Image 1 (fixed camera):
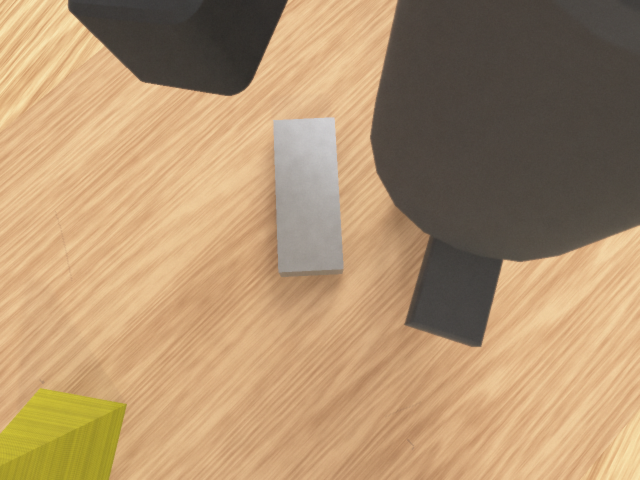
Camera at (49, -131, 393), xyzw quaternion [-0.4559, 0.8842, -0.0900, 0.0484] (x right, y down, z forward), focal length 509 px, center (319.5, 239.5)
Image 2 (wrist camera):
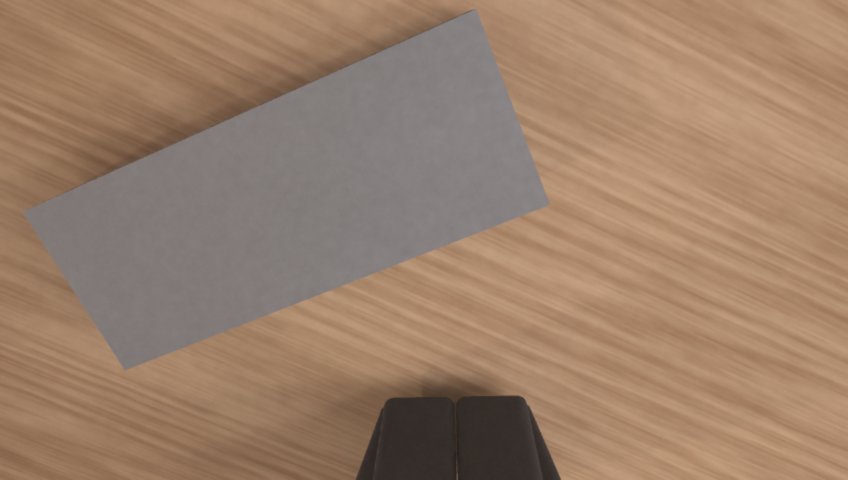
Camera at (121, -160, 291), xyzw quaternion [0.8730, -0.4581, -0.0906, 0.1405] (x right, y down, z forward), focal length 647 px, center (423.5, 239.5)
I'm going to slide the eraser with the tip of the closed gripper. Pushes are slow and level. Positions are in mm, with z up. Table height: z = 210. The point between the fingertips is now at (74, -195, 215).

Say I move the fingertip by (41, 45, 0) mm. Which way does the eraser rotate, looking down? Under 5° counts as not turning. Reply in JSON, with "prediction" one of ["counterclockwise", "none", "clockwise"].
{"prediction": "counterclockwise"}

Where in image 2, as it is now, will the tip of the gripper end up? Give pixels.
(343, 14)

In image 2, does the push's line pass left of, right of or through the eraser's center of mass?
Right of it
